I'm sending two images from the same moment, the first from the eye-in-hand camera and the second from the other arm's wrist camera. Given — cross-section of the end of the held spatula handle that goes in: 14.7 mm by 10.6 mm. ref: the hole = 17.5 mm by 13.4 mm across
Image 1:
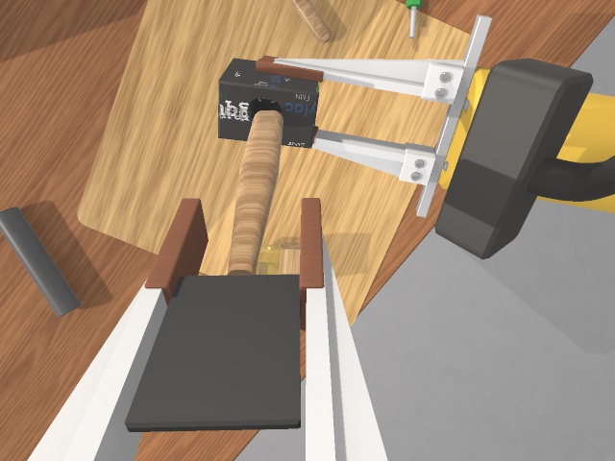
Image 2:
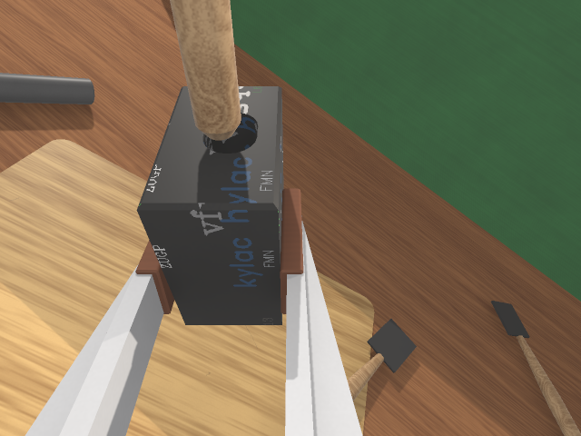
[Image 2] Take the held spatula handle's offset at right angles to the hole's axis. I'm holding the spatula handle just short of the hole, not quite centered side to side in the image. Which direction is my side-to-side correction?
Rightward.
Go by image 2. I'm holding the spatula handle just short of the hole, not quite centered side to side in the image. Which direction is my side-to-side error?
Leftward.
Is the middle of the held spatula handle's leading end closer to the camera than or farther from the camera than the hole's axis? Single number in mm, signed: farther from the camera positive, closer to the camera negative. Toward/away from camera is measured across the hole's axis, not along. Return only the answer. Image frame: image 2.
-2.0
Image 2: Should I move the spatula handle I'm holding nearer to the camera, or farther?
I should move it farther.
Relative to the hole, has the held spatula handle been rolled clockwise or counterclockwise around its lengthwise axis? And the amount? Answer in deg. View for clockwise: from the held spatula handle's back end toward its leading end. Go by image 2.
7.2° counterclockwise
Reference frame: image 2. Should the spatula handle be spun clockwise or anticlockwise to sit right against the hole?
clockwise
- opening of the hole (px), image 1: (264, 112)
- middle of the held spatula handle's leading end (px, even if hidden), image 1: (268, 118)
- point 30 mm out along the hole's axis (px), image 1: (259, 133)
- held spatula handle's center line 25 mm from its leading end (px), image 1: (265, 136)
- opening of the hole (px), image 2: (230, 131)
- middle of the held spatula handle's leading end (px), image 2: (220, 129)
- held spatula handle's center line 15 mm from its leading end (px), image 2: (211, 70)
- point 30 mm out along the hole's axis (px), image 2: (213, 2)
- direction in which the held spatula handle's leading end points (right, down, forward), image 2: [-0.01, 0.66, 0.75]
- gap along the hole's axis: 2.5 mm
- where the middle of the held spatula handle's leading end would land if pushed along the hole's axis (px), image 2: (221, 137)
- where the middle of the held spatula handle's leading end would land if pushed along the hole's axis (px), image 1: (269, 116)
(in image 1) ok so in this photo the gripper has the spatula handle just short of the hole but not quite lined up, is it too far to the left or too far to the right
too far to the right
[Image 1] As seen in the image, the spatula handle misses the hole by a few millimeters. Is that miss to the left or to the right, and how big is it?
To the right, 2.8 mm
